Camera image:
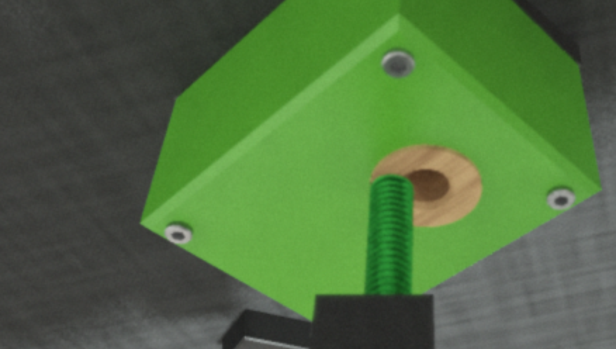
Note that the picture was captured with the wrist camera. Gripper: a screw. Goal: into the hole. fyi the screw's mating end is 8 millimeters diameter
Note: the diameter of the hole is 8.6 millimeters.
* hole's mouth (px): (425, 189)
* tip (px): (391, 188)
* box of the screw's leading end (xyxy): [370, 172, 413, 202]
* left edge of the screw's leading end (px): (370, 187)
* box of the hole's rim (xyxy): [402, 172, 449, 206]
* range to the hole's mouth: 15.8 cm
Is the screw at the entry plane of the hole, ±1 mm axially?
yes
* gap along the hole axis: 0.1 mm
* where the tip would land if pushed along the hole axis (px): (391, 187)
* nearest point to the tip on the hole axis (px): (425, 190)
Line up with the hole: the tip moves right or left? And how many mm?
right, 6.1 mm
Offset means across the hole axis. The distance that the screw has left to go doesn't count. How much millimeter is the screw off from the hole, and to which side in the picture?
6.1 mm to the left
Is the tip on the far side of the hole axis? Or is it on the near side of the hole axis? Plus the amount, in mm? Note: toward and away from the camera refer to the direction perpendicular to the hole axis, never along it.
near side, 0.4 mm
